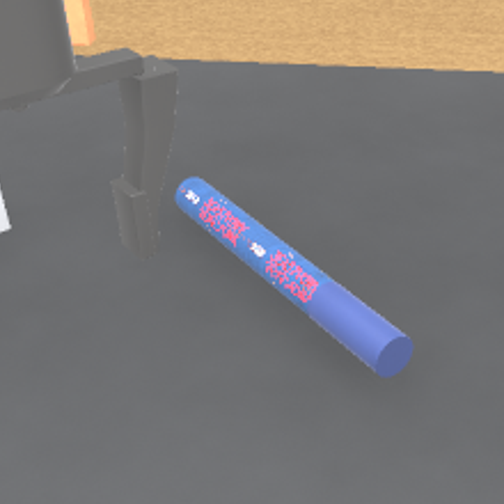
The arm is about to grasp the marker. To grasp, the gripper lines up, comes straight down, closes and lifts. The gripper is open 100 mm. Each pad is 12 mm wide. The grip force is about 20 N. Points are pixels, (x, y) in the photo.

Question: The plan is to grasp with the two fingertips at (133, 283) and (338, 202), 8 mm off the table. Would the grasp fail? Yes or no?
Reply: No
